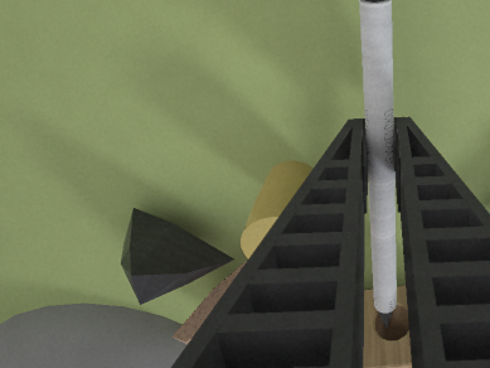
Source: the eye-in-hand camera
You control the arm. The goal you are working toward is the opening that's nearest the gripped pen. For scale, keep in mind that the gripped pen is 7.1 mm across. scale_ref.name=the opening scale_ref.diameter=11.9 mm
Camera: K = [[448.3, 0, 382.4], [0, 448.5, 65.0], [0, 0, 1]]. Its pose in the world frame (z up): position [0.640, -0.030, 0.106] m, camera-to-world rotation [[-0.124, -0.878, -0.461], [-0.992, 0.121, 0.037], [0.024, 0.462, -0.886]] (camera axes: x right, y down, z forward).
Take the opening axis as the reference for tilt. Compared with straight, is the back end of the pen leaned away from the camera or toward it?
Away from the camera
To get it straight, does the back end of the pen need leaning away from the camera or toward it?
Toward the camera
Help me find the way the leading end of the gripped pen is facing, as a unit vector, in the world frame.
[-0.99, 0.10, 0.04]
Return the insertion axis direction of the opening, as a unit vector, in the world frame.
[-1.00, 0.00, 0.00]
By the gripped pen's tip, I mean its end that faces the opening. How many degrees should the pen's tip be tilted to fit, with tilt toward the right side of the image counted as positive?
6.1°
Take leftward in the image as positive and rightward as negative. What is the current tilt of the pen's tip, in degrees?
6.1°
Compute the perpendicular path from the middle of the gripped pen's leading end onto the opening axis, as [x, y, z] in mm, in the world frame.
[0.0, -2.1, -1.8]
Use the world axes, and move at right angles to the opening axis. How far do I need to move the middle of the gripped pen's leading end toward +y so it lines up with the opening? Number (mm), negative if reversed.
-2
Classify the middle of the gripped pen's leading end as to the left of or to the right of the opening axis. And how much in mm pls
left, 2 mm
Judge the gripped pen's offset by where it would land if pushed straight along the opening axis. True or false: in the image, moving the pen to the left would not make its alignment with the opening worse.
False
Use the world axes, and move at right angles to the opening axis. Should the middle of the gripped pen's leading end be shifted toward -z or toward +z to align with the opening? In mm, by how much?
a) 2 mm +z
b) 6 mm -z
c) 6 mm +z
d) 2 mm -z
d
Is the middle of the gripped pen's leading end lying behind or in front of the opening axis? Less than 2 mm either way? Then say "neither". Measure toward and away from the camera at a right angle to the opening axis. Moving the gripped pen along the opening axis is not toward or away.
neither
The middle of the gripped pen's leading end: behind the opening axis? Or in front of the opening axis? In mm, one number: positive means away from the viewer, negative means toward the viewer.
-1
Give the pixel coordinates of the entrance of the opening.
[392, 321]
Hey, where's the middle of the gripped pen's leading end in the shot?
[386, 326]
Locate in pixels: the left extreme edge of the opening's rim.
[374, 325]
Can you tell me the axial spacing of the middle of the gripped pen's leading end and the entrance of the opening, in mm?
0 mm
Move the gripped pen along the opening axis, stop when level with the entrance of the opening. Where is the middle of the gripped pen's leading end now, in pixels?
[386, 327]
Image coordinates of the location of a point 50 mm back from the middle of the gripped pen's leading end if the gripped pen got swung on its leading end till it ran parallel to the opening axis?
[363, 213]
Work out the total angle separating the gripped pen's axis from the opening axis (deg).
6.3°
